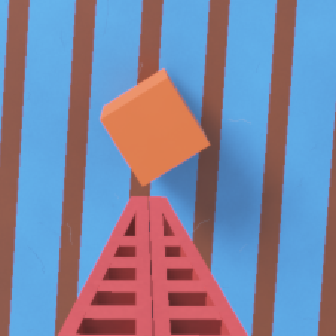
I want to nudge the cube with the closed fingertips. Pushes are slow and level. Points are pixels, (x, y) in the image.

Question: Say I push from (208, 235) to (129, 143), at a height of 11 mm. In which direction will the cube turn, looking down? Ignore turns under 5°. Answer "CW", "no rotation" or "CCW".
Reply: CW
